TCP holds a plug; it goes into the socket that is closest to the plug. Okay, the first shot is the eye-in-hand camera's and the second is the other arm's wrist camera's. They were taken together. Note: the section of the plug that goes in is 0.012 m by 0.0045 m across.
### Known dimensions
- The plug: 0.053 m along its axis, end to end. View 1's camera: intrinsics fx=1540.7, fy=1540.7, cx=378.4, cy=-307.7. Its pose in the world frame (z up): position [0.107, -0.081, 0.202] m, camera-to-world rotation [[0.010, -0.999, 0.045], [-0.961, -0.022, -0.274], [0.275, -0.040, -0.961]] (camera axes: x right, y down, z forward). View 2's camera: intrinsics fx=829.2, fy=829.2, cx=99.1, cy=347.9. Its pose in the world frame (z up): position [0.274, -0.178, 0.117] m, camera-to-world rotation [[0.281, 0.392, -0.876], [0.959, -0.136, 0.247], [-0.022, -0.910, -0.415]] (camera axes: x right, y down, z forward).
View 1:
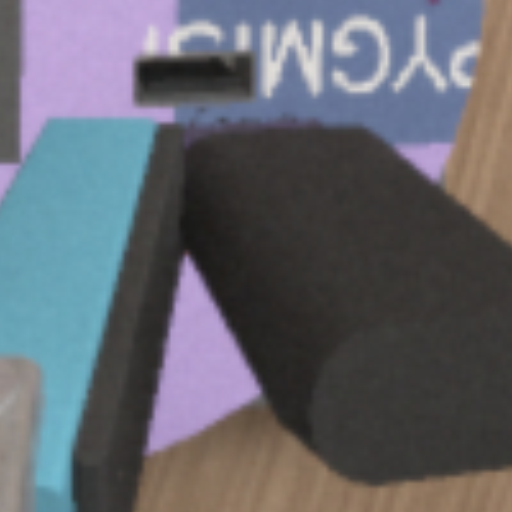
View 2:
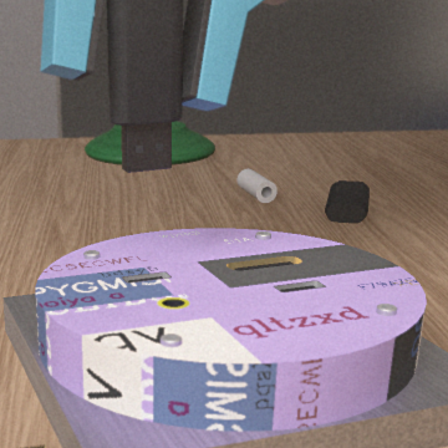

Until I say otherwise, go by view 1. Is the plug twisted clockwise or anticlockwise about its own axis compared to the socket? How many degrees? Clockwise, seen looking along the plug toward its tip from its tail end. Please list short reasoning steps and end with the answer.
Across its tip, its midline runs from (180, 152) to (318, 144)
Matched to the socket, that would run from (180, 152) to (318, 144)
So it's rolled about 0°
Answer: 0°

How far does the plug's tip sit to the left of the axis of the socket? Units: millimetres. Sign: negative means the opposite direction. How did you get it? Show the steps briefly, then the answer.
Tip at (250, 148), socket at (195, 78)
Gap along the axis ≈ 29.3 mm
Pushed straight in, it lands at (195, 79)
Its miss has a component of 0.1 px to the left
Scale that way ≈ 9.59 px/mm
Offset = 0.1 / 9.59 = 0.0 mm
Answer: 0.0
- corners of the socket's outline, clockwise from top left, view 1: (136, 57), (253, 52), (253, 98), (135, 104)
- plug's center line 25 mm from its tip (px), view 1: (323, 235)
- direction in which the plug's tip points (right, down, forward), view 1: [-0.29, 0.04, 0.96]
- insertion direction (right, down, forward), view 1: [-0.28, 0.04, 0.96]
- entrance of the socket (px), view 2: (146, 277)
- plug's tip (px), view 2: (146, 169)
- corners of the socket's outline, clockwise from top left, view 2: (122, 277), (164, 272), (171, 277), (127, 283)
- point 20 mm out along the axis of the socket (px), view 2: (146, 204)
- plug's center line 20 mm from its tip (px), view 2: (145, 87)
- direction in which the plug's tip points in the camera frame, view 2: [0.03, 0.91, 0.42]
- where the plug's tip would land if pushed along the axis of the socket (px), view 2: (146, 277)

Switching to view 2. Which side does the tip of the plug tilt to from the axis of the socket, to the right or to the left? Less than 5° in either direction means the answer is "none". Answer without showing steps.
none
